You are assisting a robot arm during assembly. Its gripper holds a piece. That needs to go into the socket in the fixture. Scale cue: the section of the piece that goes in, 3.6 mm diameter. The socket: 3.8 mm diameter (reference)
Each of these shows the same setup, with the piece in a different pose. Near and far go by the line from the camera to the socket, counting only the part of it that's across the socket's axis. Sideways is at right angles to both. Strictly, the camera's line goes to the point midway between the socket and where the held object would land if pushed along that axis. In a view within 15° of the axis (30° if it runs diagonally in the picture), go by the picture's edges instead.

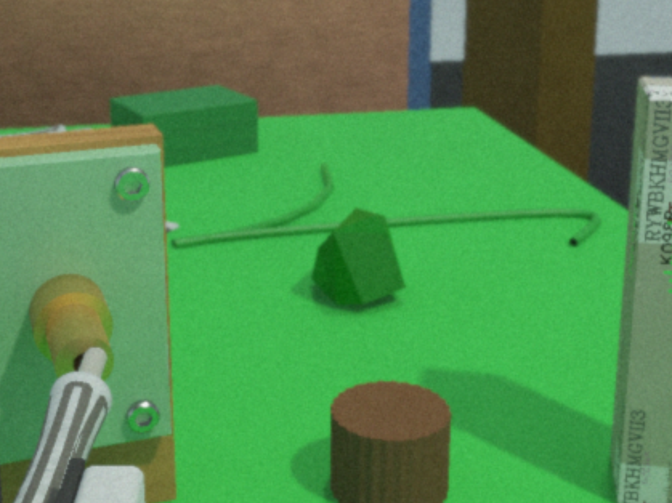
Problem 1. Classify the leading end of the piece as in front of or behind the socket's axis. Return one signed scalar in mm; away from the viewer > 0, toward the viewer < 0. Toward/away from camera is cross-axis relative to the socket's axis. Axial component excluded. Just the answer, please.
-0.8

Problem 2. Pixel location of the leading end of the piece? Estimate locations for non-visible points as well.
(95, 356)

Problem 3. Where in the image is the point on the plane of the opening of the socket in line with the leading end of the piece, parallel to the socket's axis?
(95, 355)

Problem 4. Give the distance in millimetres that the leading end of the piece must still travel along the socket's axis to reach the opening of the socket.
0.7 mm

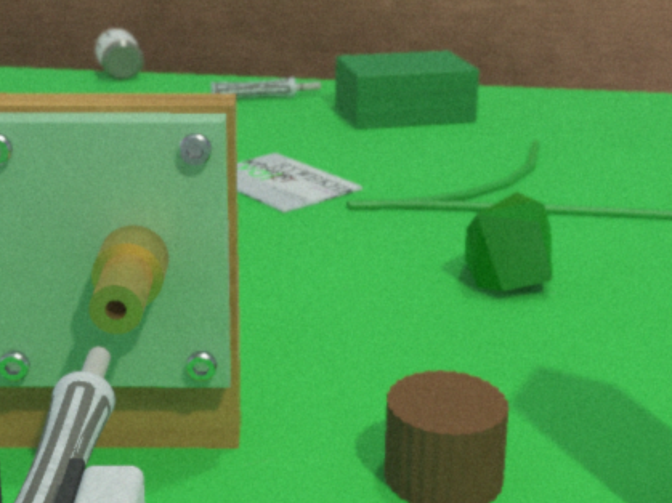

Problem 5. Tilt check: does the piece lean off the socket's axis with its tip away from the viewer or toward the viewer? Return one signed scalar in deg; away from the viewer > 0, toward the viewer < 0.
-0.2

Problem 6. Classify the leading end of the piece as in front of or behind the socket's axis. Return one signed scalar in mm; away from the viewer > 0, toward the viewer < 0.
0.0

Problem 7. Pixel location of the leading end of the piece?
(99, 356)

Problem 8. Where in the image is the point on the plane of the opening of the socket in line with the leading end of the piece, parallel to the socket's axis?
(115, 310)

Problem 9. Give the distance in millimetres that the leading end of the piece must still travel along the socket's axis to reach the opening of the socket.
16.3 mm
